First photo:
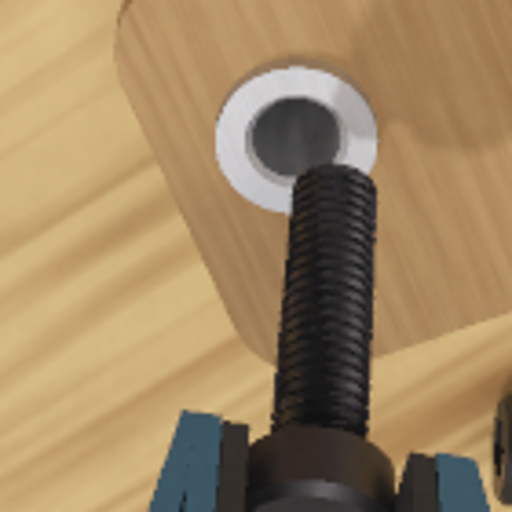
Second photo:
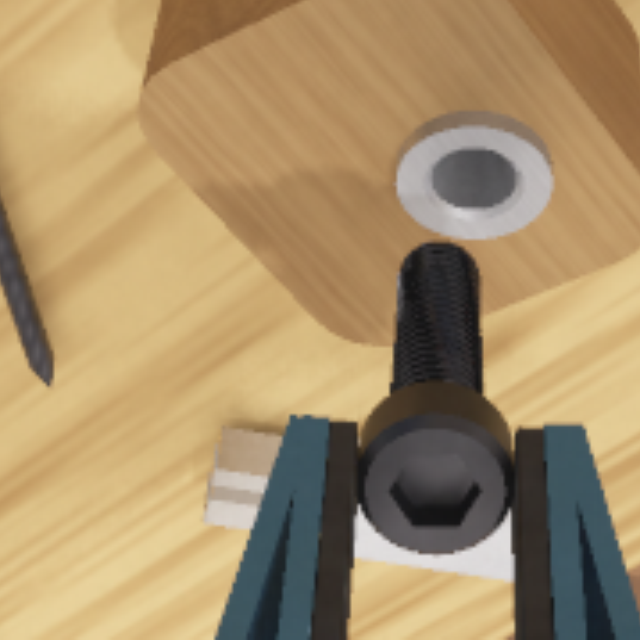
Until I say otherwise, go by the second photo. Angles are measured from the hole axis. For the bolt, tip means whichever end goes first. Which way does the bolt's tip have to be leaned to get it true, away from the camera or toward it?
Toward
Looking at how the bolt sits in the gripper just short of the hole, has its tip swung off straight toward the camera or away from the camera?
Its tip has swung 20° away from the camera.
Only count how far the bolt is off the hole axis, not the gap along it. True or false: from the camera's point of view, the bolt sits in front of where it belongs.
False
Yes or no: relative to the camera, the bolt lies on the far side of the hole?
Yes
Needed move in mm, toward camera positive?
1 mm
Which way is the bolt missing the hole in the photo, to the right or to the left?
It's missing it to the left.
